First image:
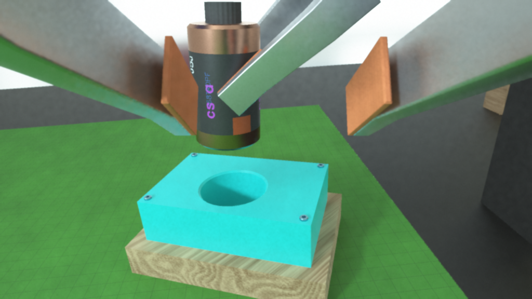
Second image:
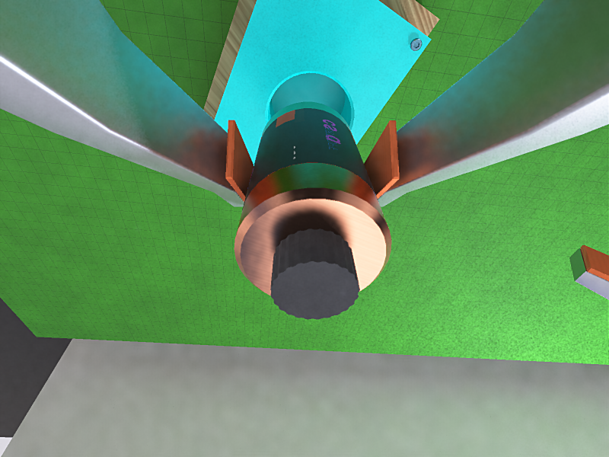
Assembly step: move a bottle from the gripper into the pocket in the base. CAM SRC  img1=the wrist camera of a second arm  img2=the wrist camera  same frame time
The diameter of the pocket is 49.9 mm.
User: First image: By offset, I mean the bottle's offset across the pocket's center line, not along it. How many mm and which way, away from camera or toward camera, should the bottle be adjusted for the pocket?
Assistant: 2.6 mm toward the camera.
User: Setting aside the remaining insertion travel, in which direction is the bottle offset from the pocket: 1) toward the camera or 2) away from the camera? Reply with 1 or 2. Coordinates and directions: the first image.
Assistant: 2
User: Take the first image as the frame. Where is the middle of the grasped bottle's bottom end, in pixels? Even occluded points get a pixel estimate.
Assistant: (228, 138)
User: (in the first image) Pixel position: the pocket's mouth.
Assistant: (233, 186)
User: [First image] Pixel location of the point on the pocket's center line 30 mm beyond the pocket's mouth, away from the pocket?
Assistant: (229, 150)
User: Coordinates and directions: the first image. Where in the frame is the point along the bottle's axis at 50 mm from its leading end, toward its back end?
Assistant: (225, 68)
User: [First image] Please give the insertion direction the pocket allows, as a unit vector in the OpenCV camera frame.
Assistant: [0.05, 0.90, 0.42]
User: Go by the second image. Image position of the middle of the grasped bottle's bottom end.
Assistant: (306, 148)
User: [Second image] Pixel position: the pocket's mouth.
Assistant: (309, 119)
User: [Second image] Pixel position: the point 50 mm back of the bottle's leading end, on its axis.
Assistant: (309, 204)
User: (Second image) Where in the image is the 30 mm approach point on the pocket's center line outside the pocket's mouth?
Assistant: (311, 141)
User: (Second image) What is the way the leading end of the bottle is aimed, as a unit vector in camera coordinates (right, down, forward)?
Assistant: [-0.01, -0.61, 0.80]
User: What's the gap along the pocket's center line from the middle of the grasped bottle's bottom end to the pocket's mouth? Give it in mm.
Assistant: 38.0 mm
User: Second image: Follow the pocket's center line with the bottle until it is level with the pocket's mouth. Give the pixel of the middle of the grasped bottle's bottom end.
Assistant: (305, 118)
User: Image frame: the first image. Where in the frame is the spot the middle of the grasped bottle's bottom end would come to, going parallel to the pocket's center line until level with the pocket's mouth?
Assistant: (233, 184)
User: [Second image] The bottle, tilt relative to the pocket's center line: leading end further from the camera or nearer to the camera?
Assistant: further
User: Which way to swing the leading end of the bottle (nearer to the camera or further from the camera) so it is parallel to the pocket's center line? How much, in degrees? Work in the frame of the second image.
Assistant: nearer, 3 degrees
